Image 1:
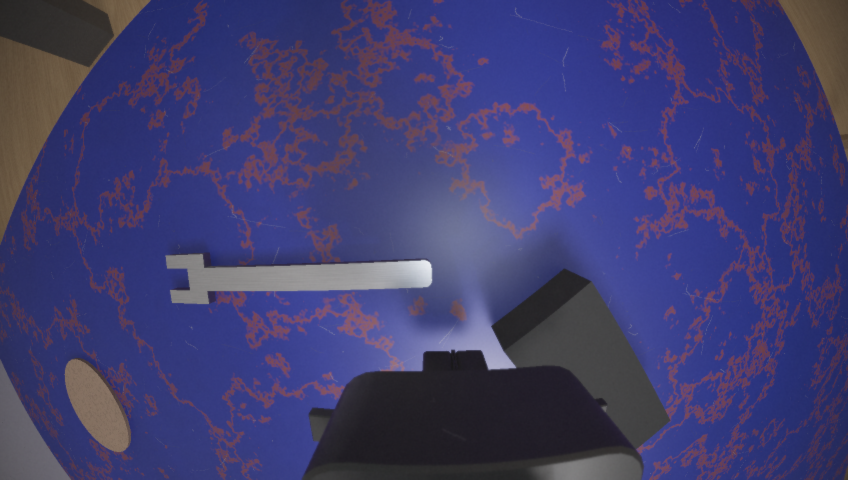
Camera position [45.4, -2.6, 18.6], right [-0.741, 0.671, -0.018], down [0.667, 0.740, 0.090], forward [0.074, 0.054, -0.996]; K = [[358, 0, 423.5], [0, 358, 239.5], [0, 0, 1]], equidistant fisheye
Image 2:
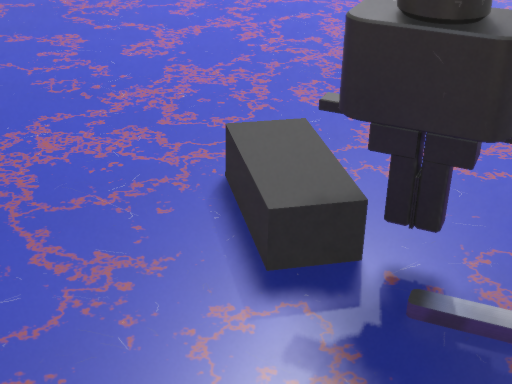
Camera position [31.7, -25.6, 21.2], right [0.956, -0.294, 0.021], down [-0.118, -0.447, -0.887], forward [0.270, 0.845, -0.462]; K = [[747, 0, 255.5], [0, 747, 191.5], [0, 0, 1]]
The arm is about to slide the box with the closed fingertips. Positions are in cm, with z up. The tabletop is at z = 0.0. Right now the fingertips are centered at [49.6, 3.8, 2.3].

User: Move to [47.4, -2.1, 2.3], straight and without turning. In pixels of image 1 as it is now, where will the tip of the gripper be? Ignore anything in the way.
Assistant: [405, 245]

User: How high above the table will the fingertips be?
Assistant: 2.3 cm

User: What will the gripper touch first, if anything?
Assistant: Nothing
